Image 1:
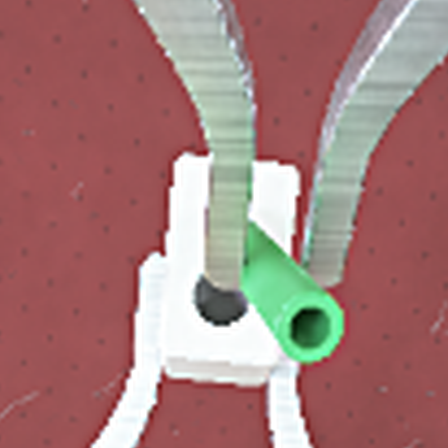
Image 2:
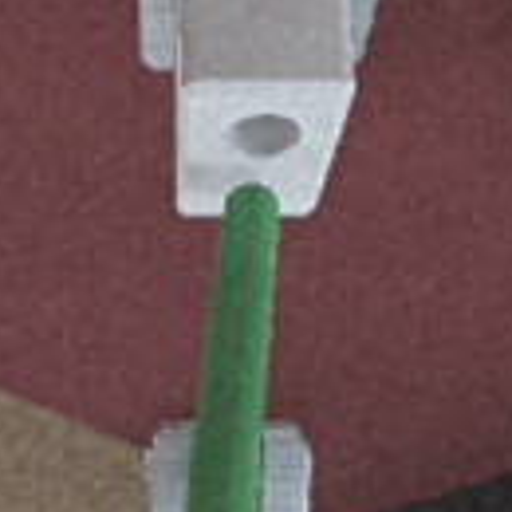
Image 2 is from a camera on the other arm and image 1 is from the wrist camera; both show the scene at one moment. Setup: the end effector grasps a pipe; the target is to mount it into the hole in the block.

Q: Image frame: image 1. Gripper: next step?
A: Tilt the pipe's tail end 5° to the left and 23° toward the top of the picture, pivoting on its tip. Move the pipe 1.3 mm to the left and 7.5 mm toward the bottom of the picture. Then slide it straight in.
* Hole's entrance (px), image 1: (222, 296)
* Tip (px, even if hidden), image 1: (233, 234)
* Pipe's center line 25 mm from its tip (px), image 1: (259, 266)
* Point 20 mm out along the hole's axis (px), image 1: (227, 261)
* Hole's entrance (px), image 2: (262, 138)
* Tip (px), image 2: (251, 205)
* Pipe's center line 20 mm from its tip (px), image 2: (239, 325)
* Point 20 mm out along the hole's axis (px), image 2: (268, 302)
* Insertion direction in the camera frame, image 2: [0.00, -0.97, 0.25]
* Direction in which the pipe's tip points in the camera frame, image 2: [0.13, -0.79, 0.59]
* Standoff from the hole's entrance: 4.3 mm
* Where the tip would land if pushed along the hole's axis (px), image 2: (251, 173)
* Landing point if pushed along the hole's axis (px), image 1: (231, 242)
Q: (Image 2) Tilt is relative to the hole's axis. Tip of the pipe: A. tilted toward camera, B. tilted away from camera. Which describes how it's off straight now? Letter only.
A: B
